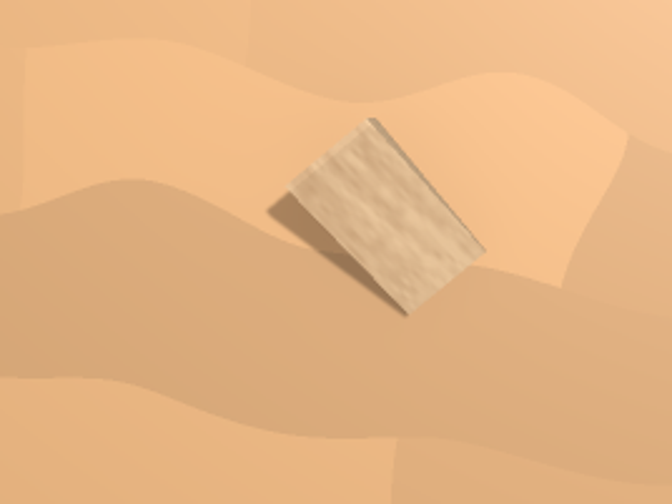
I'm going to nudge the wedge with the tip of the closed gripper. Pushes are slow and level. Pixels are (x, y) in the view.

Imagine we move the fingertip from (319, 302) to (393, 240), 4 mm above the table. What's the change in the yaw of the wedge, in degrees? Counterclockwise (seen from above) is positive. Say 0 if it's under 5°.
37
